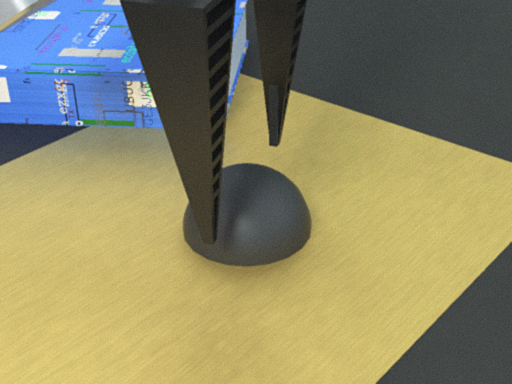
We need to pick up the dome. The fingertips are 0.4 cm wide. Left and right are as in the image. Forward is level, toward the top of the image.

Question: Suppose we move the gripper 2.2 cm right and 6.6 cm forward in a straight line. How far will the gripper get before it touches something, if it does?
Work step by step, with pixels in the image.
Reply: Path of the gripper's tip: (246, 187) to (288, 121)
Height above the table: 2.1 cm to 2.1 cm
After 1.9 cm, a finger hits the dome at (231, 212).
Answer: About 1.9 cm
